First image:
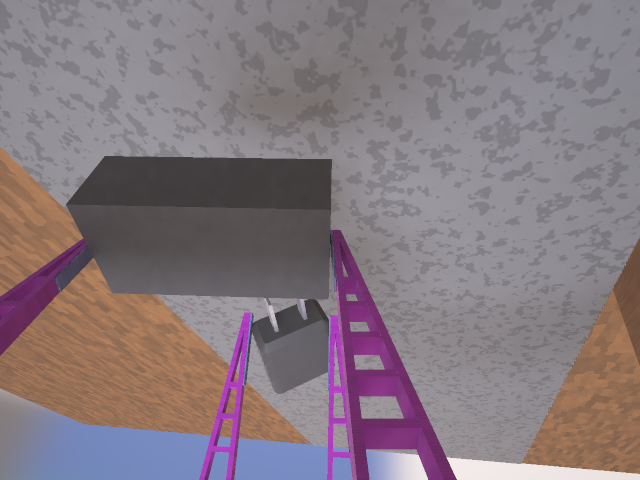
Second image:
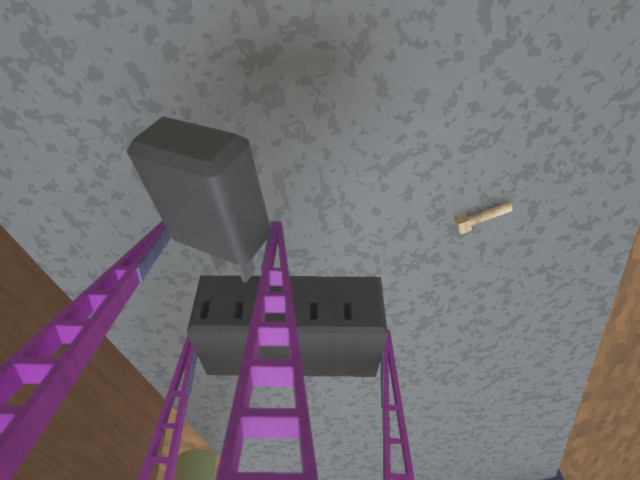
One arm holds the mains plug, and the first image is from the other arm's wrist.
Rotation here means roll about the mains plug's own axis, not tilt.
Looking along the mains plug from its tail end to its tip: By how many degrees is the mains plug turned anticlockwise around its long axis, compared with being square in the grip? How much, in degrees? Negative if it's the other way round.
-27

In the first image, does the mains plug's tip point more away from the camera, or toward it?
toward
